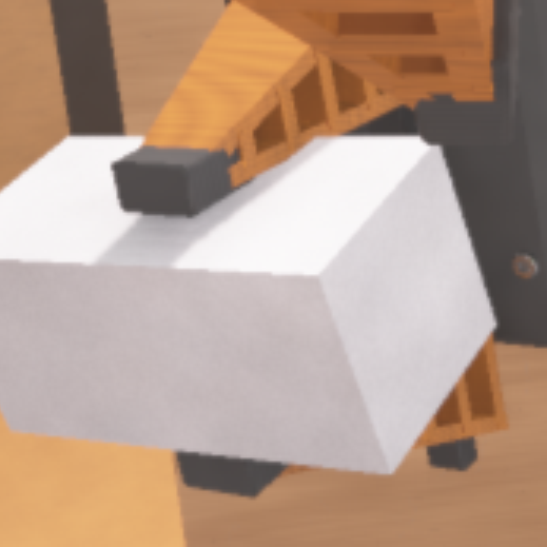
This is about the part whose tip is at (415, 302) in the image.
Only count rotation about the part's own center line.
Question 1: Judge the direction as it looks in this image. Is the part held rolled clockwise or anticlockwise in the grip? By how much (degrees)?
11° anticlockwise
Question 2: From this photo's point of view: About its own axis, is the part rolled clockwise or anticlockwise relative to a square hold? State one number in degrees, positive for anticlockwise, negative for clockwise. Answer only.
+11
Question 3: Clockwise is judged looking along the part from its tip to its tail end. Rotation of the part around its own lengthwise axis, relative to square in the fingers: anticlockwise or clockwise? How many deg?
11° anticlockwise
